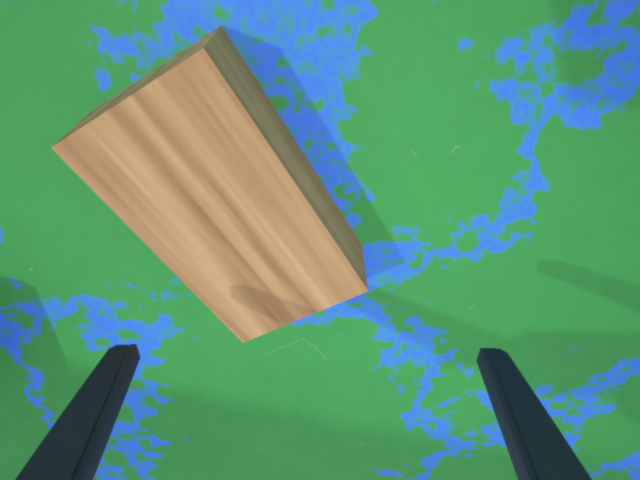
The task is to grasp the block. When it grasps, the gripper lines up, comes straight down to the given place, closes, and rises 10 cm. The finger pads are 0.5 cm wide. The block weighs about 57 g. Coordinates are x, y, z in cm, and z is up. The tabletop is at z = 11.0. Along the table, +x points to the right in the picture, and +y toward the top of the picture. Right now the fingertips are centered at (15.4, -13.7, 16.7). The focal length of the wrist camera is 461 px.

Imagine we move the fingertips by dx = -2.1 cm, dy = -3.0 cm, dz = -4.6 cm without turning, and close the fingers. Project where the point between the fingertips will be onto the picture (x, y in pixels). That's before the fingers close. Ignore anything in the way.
(252, 309)

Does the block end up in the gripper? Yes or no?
No

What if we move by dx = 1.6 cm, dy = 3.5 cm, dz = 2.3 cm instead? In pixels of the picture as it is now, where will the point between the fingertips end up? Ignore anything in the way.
(407, 318)

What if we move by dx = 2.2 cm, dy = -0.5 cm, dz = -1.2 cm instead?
(393, 329)

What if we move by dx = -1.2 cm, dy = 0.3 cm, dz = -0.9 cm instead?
(262, 315)

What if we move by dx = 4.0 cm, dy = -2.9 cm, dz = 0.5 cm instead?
(458, 436)

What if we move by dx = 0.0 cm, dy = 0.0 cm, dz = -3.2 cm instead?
(310, 266)

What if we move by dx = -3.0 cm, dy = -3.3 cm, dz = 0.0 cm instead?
(204, 430)

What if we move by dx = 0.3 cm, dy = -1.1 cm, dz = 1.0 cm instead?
(324, 417)

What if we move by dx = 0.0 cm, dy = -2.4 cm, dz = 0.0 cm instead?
(310, 410)
